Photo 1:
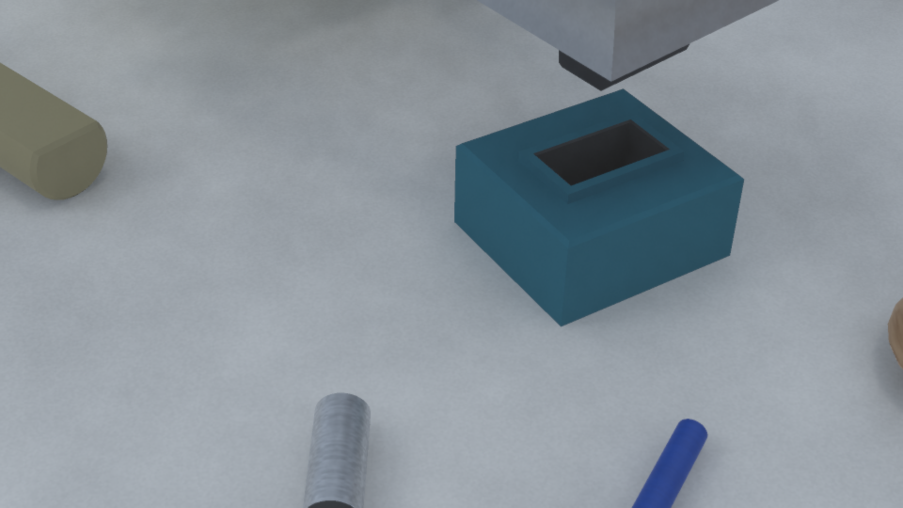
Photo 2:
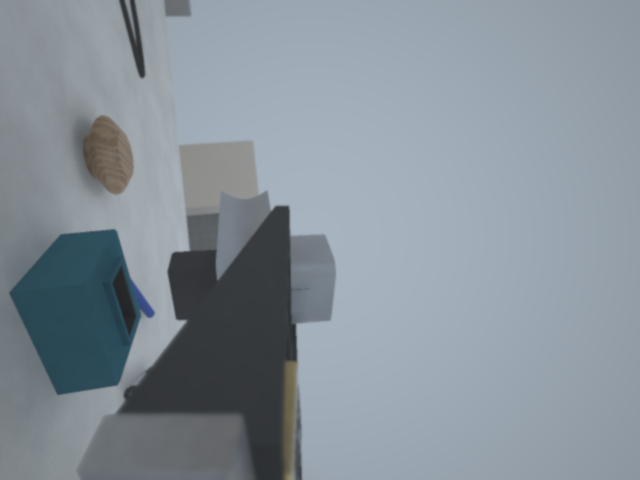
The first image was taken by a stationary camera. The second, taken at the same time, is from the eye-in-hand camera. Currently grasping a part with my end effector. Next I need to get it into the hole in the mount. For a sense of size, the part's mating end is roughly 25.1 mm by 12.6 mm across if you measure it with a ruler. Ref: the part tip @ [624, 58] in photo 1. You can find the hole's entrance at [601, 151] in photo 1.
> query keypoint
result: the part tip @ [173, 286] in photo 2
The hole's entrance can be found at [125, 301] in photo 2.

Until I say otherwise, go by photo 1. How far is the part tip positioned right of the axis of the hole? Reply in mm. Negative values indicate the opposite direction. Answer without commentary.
2.6
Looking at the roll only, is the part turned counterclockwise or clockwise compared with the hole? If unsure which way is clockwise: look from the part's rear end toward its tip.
Counterclockwise
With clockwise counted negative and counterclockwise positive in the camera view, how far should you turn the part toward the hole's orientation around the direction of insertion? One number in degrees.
-5°
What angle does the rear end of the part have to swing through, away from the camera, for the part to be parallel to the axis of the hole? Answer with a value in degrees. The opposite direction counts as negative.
2
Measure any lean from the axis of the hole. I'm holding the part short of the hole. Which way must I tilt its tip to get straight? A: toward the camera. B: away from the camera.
A
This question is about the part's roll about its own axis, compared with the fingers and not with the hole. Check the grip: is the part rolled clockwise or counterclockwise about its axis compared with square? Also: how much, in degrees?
0 deg
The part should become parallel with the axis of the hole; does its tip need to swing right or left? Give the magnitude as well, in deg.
3 deg left
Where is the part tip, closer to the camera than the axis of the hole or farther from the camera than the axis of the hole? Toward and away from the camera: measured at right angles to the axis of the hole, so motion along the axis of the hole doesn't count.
Farther
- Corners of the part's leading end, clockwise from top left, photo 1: [561, 67], [646, 27], [686, 49], [600, 91]
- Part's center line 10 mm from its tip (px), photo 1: [626, 16]
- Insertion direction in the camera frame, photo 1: [-0.02, 0.78, 0.63]
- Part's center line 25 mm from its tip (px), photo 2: [237, 282]
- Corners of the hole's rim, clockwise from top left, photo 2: [121, 266], [136, 315], [129, 335], [113, 283]
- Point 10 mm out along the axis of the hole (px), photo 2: [151, 297]
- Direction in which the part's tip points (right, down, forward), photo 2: [-0.98, 0.04, -0.18]
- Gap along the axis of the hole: 19.9 mm
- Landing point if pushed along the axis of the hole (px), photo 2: [120, 293]
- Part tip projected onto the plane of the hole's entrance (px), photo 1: [615, 138]
